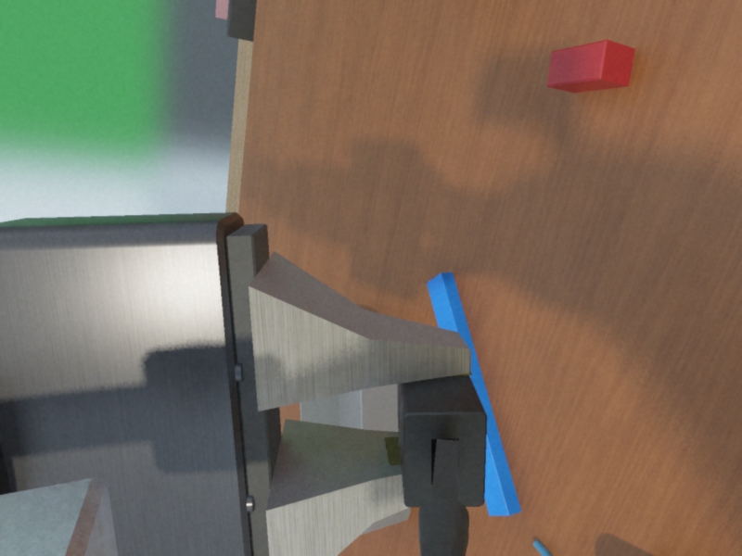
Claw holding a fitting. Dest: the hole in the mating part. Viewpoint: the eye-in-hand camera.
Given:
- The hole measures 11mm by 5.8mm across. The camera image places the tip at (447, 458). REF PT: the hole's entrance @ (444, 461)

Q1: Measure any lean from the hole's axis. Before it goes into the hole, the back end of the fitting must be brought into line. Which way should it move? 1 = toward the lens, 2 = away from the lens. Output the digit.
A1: 1

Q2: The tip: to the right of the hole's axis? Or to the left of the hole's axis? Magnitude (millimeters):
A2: right, 0.7 mm

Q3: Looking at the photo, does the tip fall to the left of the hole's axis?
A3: no

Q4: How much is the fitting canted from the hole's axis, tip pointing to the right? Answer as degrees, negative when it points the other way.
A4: 10

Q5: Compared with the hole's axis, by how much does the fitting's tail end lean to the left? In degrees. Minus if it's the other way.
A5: 10

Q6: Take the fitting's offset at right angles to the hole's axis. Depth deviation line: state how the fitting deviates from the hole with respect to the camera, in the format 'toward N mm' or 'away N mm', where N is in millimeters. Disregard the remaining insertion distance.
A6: toward 2.0 mm

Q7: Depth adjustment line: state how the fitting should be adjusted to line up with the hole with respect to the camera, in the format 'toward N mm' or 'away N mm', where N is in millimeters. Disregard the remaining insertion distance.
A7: away 2.0 mm
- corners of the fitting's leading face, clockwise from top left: (437, 439), (458, 440), (457, 478), (437, 476)
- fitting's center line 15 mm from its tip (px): (444, 510)
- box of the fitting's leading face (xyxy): [437, 439, 458, 478]
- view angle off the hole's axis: 33°
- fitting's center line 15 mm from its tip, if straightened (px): (458, 506)
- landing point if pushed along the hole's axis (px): (446, 453)
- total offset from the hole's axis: 2.1 mm
